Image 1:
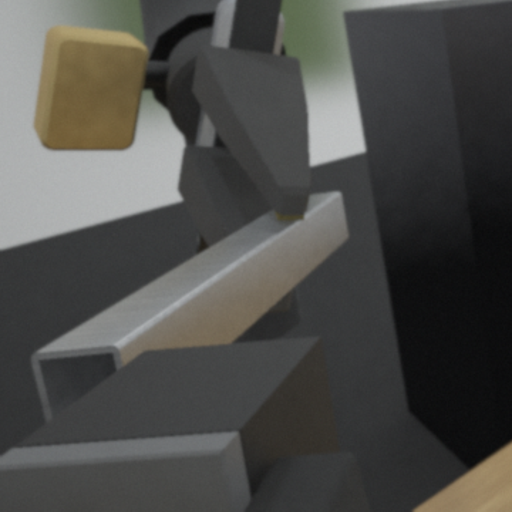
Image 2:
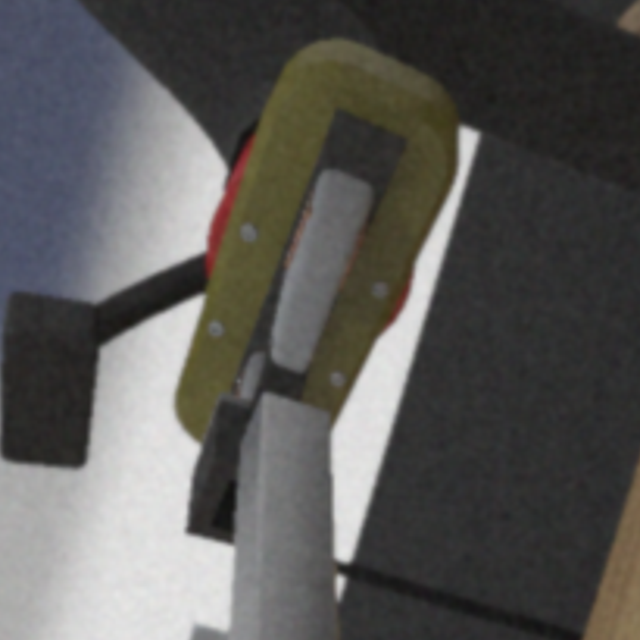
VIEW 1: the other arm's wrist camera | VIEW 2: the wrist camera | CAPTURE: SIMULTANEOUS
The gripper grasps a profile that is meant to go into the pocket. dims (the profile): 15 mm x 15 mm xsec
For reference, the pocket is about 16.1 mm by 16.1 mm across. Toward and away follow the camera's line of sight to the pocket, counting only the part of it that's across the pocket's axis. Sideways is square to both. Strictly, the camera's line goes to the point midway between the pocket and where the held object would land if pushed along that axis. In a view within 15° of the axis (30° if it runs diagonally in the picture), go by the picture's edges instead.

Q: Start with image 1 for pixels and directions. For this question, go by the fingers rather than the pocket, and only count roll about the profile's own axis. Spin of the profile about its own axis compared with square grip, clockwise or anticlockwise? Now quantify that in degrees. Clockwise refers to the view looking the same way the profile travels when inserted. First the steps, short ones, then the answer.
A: Across its leading end, its midline runs from (73, 349) to (94, 434)
Square in the fingers, that would run from (89, 350) to (78, 433)
So it's rolled about 20° clockwise
Answer: Clockwise, 20 degrees
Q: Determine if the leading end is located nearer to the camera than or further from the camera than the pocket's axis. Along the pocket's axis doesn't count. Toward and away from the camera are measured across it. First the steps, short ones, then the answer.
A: Image 1: leading end at (83, 392), pocket at (248, 425)
Image 2: leading end at (285, 430), pocket at (251, 512)
Let g be the gap along the axis, d the offset away from image 1's camera, and s the offset downward in image 1
s ≈ -21.0 mm
In image 1 it looks -9.8 mm out along the axis: 0.69 g - 0.72 d - 0.09 s = -9.8
In image 2 it looks 6.1 mm across the axis (right is positive): 0.79 d + 0.61 s = 6.1
Solving: g = 8.0 mm, d = 23.9 mm
Answer: Further
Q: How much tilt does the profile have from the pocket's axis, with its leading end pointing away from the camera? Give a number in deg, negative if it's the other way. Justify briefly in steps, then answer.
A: Leading end at (83, 392)
50 mm back along its center line: (252, 268)
If it were straight, that would be at (252, 268)
The difference has a component of 0.0 px nearer to the camera
At about 3.86 px/mm, that's 0.0 / 3.86 = 0.0 mm
Its tail end leans asin(0.0 / 50) = 0° that way
Answer: 0
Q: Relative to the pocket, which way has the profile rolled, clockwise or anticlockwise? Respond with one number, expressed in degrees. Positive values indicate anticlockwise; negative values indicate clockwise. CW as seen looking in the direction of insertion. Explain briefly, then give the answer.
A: Across its leading end, its midline runs from (73, 349) to (94, 434)
Matched to the pocket, that would run from (74, 349) to (93, 434)
So it's rolled about 1° clockwise
Answer: -1
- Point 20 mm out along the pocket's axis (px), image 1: (310, 353)
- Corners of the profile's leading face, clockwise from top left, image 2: (263, 391), (332, 413), (305, 466), (239, 446)
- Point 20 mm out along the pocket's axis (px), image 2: (248, 574)
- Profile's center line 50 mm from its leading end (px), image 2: (282, 615)
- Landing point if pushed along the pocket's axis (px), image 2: (285, 406)
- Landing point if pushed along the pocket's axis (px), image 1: (40, 424)
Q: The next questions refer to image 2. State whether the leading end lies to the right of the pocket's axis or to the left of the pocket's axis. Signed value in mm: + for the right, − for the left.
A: 6.8
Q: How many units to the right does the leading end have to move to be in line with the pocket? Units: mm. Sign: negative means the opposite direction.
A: -6.8
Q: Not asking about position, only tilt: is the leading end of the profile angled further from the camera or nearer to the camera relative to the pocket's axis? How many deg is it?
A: 0 degrees
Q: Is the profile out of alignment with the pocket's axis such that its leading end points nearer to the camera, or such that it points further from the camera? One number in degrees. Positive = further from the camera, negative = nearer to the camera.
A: 0
